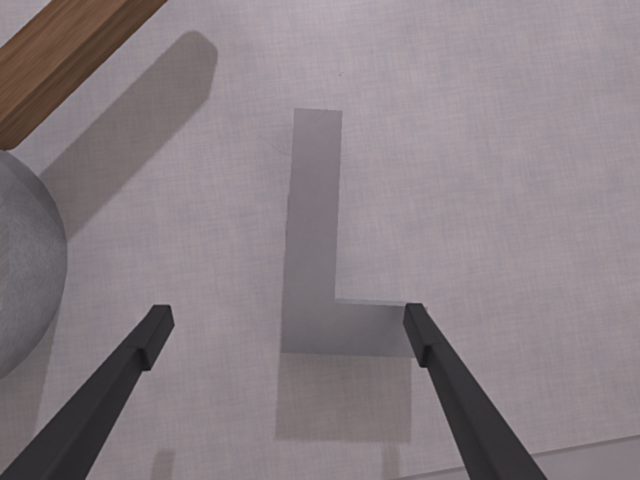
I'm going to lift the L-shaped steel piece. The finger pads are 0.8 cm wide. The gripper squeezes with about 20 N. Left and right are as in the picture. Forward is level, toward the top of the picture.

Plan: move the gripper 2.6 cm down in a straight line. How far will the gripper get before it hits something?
About 1.0 cm
